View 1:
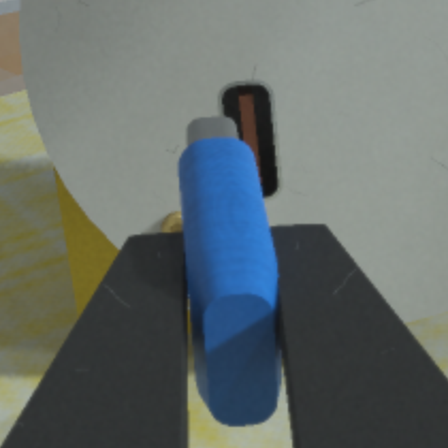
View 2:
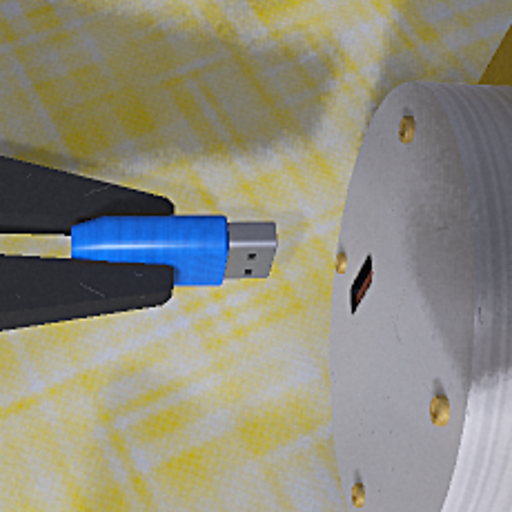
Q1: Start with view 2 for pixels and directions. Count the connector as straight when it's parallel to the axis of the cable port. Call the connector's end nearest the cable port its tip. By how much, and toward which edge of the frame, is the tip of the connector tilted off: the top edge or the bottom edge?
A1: 3° toward the top edge

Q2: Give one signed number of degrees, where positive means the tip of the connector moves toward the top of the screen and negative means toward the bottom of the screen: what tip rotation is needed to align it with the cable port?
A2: -3

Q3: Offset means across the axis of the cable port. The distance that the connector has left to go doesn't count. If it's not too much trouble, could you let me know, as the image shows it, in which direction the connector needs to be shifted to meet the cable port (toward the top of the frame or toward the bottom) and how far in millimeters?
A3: Toward the bottom of the frame, 5.7 mm

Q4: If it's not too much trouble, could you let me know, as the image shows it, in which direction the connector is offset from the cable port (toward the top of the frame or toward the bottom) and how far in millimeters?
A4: Toward the top of the frame, 5.7 mm

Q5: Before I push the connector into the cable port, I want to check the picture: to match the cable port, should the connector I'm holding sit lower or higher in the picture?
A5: lower

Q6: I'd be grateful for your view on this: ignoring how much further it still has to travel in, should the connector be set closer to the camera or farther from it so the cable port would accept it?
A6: farther

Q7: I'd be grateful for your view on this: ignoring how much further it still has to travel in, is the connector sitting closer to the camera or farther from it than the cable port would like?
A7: closer

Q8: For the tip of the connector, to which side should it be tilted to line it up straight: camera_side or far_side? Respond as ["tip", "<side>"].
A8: ["tip", "far_side"]
